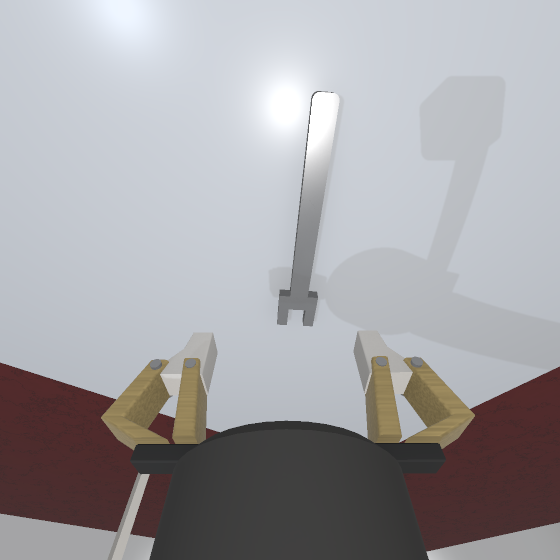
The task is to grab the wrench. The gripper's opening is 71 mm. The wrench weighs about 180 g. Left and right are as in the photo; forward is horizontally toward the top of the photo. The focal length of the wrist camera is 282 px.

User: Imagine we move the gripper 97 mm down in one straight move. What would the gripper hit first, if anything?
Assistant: The table

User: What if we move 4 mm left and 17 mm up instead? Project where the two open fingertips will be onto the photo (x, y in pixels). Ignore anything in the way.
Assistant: [200, 371] and [354, 369]

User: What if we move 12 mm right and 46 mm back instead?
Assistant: [244, 393] and [362, 392]

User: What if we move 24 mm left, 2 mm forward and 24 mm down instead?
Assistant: [181, 308] and [305, 307]

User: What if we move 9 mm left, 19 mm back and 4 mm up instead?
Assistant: [201, 372] and [334, 371]

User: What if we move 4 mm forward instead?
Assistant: [214, 337] and [356, 336]

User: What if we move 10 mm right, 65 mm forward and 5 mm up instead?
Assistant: [216, 231] and [416, 227]

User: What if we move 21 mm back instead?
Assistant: [220, 368] and [348, 367]
